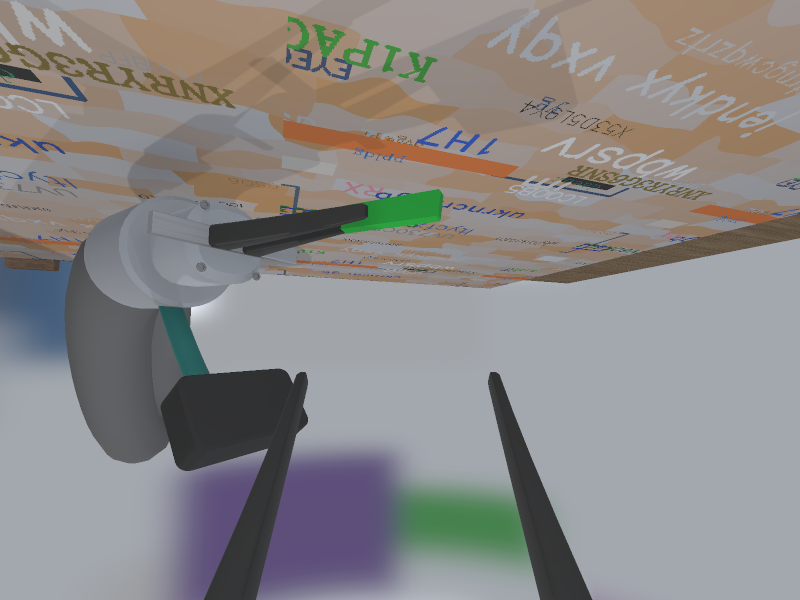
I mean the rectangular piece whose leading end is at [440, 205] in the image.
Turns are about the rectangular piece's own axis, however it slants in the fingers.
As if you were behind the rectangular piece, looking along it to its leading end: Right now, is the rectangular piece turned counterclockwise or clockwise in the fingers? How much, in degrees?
counterclockwise, 12 deg

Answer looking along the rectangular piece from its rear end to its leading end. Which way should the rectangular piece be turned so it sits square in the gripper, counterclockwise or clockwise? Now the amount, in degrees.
clockwise, 12 deg

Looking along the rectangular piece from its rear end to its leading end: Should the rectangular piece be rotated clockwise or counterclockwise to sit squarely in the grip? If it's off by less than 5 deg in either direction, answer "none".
clockwise
